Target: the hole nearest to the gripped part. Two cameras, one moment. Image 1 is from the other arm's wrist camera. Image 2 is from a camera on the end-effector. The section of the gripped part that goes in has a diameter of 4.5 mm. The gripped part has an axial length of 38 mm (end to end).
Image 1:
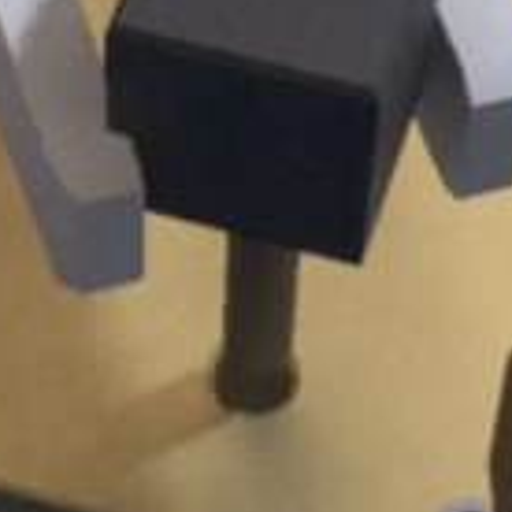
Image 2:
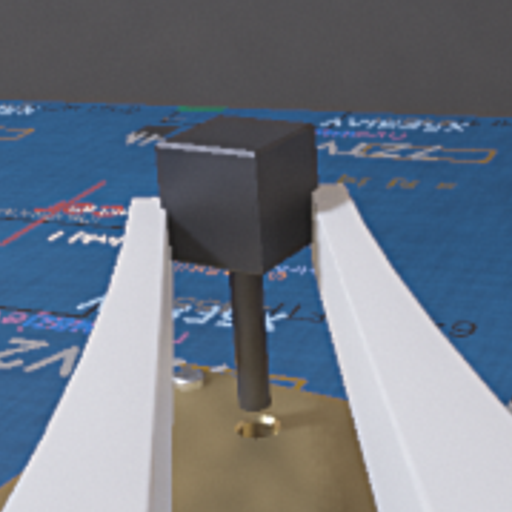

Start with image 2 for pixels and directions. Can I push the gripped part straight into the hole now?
Yes. It's lined up and straight, so guide it straight in.
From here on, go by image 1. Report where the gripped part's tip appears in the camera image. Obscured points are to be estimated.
(257, 345)
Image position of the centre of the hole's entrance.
(252, 374)
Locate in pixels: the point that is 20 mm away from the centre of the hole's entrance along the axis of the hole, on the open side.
(263, 196)
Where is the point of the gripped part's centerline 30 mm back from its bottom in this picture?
(275, 54)
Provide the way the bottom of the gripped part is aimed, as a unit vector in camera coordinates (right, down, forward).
[0.03, 0.51, 0.86]
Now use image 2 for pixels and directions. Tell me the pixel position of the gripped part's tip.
(254, 404)
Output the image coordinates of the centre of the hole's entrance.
(257, 427)
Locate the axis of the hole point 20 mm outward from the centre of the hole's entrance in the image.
(248, 291)
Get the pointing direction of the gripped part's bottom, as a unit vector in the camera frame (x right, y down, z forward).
[0.08, 0.95, 0.29]
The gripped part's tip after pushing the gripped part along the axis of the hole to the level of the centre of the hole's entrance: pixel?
(256, 427)
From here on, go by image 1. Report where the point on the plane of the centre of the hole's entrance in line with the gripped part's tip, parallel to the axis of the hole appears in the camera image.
(255, 374)
